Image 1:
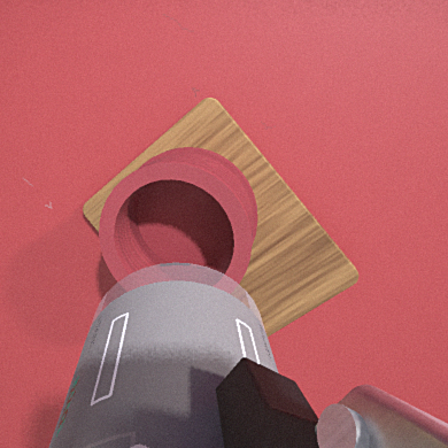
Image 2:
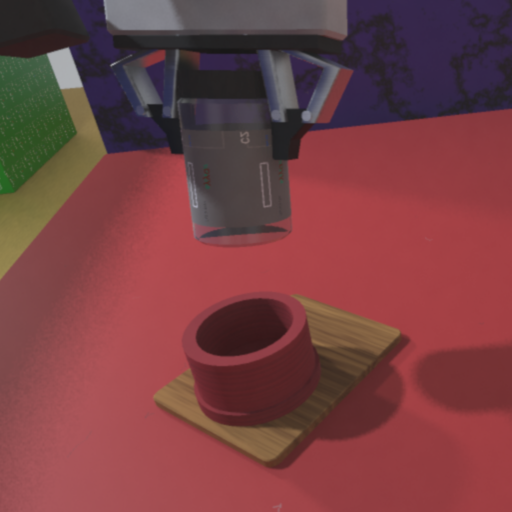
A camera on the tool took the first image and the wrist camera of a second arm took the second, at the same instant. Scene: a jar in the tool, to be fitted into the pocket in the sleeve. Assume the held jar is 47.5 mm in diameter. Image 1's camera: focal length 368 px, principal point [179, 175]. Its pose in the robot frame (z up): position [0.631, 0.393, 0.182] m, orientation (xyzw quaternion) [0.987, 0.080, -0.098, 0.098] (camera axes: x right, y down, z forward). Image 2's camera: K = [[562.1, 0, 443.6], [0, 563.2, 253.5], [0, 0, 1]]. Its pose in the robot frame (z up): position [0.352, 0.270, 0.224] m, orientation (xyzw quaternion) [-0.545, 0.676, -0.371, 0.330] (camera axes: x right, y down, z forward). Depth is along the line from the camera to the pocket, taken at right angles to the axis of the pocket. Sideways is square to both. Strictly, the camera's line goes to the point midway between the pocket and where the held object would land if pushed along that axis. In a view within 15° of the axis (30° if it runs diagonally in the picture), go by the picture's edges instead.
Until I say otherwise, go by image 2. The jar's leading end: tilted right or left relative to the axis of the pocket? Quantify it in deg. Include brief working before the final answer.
Leading end at [244, 235]
50 mm back along its center line: [235, 135]
If it were straight, that would be at [221, 141]
The difference has a component of 15.8 px right
At about 2.22 px/mm, that's 15.8 / 2.22 = 7.1 mm
Its tail end leans asin(7.1 / 50) = 8° that way, so its leading end points left
So: Left, 8°
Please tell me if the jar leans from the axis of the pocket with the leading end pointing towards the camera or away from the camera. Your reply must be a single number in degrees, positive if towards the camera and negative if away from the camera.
11
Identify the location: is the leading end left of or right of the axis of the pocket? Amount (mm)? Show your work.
Leading end at [244, 235], pocket at [245, 325]
Gap along the axis ≈ 45.9 mm
Pushed straight in, it lands at [263, 308]
Its miss has a component of 21.6 px right
Scale that way ≈ 1.96 px/mm
Offset = 21.6 / 1.96 = 11.0 mm
So: Right, 11.0 mm
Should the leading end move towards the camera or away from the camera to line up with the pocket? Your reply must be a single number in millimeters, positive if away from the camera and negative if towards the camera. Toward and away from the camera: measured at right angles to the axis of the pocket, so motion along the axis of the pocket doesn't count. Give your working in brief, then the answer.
Image 2: leading end at [244, 235], pocket at [245, 325]
Image 1: leading end at [177, 333], pocket at [172, 240]
Let g be the gap along the axis, d the offset away from image 2's camera, and s the offset to the right in image 2
s ≈ 11.0 mm
In image 2 it looks 44.2 mm out along the axis: 0.83 g + 0.56 d - 0.01 s = 44.2
In image 1 it looks 20.6 mm out along the axis: 0.41 g - 0.55 d + 0.73 s = 20.6
Solving: g = 45.8 mm, d = 11.3 mm
So: -11.3
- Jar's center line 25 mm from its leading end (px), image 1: [176, 414]
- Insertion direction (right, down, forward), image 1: [0.21, -0.18, 0.96]
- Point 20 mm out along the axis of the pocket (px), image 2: [236, 294]
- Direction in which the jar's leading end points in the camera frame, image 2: [-0.01, 0.96, 0.29]
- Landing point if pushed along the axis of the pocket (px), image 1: [201, 265]
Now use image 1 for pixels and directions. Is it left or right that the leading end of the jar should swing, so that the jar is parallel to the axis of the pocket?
Right
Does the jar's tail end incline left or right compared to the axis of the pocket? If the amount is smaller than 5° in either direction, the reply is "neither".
Right
